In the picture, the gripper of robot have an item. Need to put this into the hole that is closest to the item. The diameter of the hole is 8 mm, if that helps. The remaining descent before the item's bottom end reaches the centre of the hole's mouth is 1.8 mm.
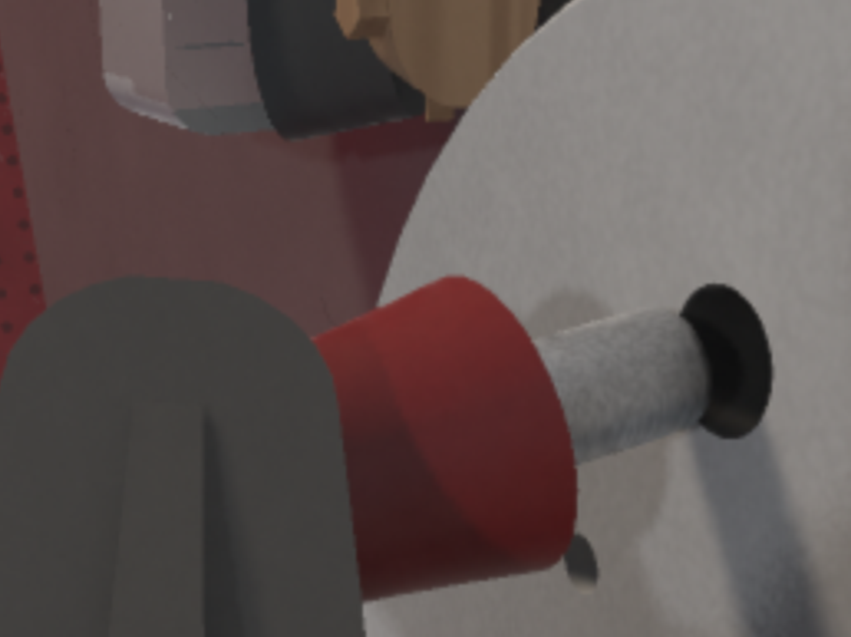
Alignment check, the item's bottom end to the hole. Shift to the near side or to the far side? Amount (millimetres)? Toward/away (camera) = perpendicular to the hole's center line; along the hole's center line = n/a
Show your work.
Leading end at (674, 365), hole at (720, 361)
Gap along the axis ≈ 1.8 mm
Pushed straight in, it lands at (703, 361)
Its miss has a component of 16.9 px to the far side
Scale that way ≈ 11.39 px/mm
Offset = 16.9 / 11.39 = 1.5 mm
=> Near side, 1.5 mm
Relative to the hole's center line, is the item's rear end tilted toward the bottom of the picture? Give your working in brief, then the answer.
Leading end at (674, 365)
10 mm back along its center line: (511, 416)
If it were straight, that would be at (505, 387)
The difference has a component of 29.6 px toward the bottom of the picture
At about 19.03 px/mm, that's 29.6 / 19.03 = 1.6 mm
Its rear end leans asin(1.6 / 10) = 9° that way, so its leading end points toward the top of the picture
=> Yes
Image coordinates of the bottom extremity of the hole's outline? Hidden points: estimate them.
(731, 435)
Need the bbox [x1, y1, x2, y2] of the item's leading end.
[639, 309, 712, 420]
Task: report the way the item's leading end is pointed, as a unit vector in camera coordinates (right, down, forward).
[0.94, -0.28, 0.20]
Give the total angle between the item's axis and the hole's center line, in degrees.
9 degrees
